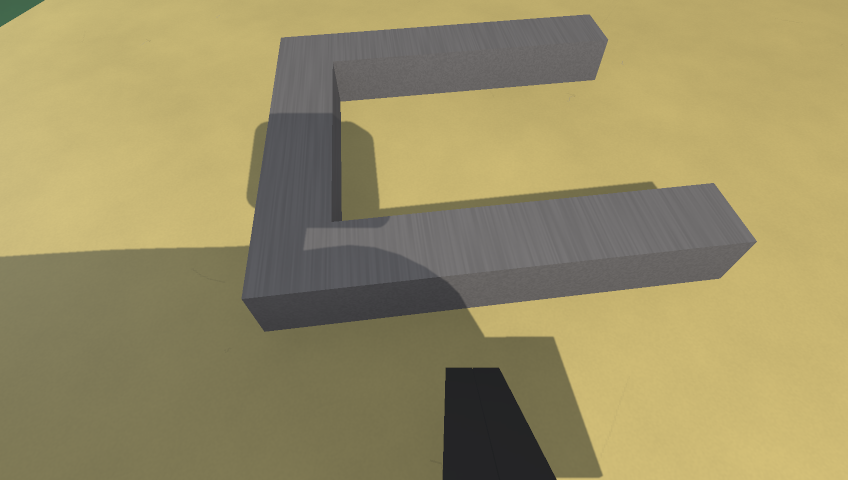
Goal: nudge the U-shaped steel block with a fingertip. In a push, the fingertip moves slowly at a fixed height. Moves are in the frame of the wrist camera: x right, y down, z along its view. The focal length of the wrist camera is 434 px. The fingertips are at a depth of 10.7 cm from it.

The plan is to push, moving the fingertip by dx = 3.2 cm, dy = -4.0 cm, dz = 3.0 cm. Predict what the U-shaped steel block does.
It slides, and turns counterclockwise by about 15° (seen from above).

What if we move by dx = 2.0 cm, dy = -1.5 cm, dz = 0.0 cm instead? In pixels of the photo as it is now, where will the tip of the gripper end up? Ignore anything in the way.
[554, 329]

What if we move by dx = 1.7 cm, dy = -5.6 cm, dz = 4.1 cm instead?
[508, 182]
